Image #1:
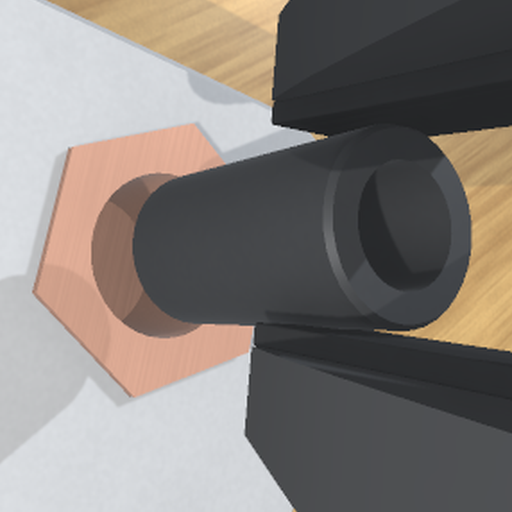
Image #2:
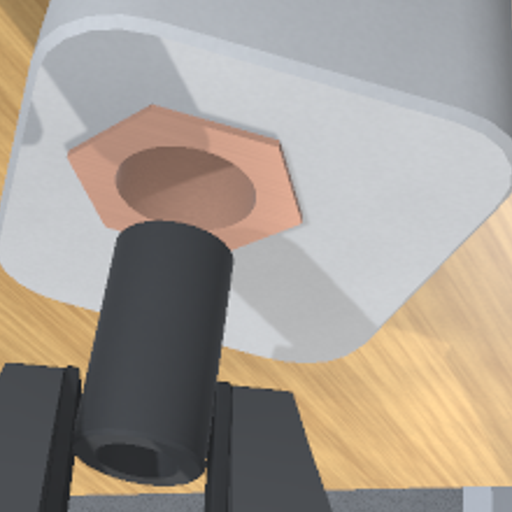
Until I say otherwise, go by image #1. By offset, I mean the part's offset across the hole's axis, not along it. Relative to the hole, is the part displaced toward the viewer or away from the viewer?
Toward the viewer
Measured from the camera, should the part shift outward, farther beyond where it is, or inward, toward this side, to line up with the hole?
Outward
